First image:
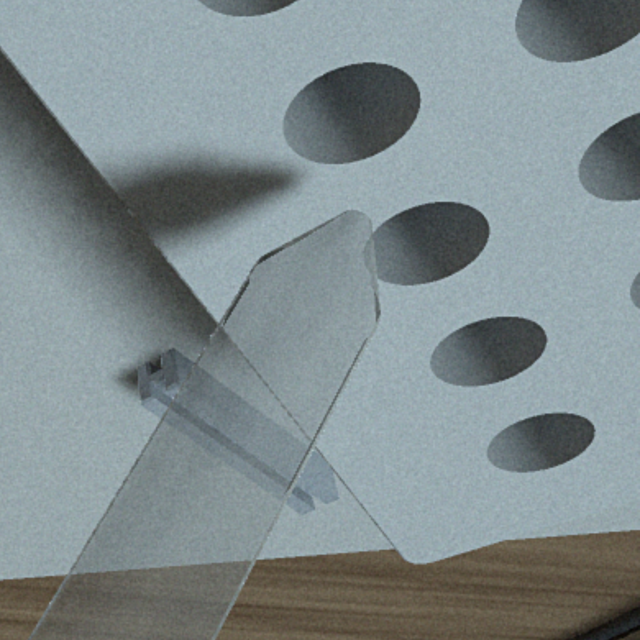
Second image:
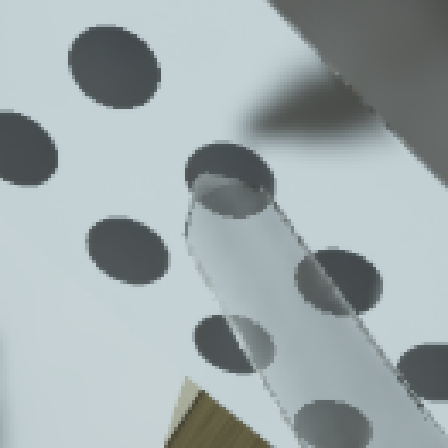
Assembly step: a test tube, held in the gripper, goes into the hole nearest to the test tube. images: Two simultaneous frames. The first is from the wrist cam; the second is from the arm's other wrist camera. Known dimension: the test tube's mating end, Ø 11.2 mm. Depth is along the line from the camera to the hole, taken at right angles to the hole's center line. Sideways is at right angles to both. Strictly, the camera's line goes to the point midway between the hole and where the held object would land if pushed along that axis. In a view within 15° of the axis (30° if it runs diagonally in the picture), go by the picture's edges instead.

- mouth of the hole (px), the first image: [351, 115]
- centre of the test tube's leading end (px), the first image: [356, 222]
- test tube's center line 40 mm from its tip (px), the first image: [162, 567]
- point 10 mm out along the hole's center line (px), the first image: [378, 194]
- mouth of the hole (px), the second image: [229, 181]
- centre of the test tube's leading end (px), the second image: [205, 184]
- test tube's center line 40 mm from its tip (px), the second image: [337, 390]
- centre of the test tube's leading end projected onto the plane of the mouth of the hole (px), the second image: [221, 144]
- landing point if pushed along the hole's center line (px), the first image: [336, 160]

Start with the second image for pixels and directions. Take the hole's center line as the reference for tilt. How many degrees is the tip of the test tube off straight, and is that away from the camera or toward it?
19°, away from the camera

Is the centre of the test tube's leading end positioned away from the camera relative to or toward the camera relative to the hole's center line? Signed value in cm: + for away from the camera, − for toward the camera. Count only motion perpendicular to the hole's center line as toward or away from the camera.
-0.48

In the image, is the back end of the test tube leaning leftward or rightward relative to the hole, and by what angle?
Rightward, 27°

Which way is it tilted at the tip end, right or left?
left

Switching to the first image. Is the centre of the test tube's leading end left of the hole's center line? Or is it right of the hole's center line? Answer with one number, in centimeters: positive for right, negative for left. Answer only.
-0.24
